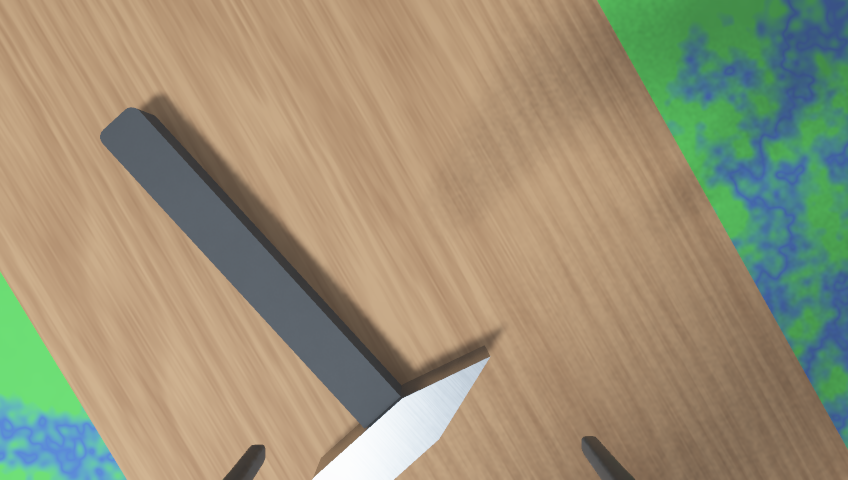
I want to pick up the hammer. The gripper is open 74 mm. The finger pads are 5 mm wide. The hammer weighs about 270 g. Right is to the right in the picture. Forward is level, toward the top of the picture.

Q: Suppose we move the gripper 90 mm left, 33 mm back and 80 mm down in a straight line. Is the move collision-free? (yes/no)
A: yes
